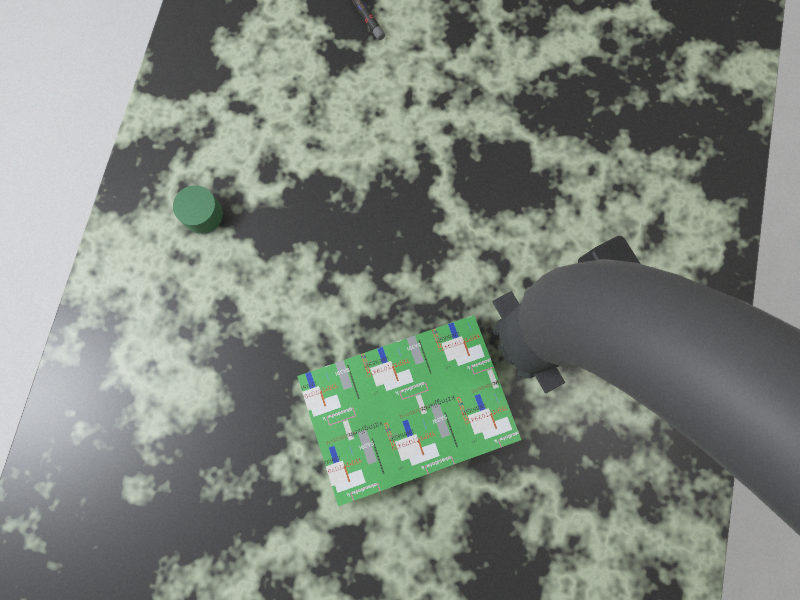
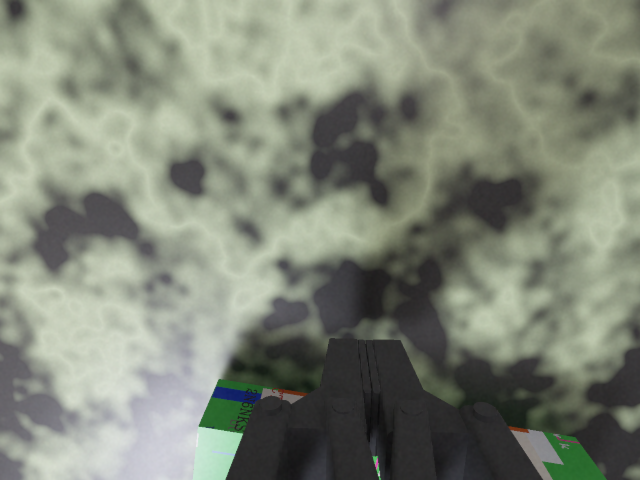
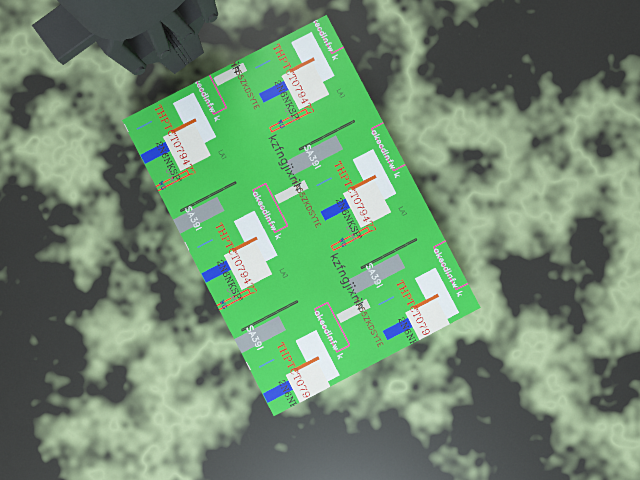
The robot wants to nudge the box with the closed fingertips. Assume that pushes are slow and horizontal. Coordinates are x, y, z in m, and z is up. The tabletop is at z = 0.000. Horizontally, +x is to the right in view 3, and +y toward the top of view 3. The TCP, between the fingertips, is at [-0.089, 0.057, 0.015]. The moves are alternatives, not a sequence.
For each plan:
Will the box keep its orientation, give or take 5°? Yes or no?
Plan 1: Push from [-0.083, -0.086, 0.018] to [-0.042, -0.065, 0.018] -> No
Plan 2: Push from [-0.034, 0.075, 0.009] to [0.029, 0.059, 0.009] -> No
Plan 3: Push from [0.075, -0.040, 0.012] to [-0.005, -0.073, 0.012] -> No
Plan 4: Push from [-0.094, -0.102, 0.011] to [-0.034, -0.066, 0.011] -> No
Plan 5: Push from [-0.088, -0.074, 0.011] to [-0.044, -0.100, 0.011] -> No
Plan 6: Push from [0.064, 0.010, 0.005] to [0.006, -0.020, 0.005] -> Yes
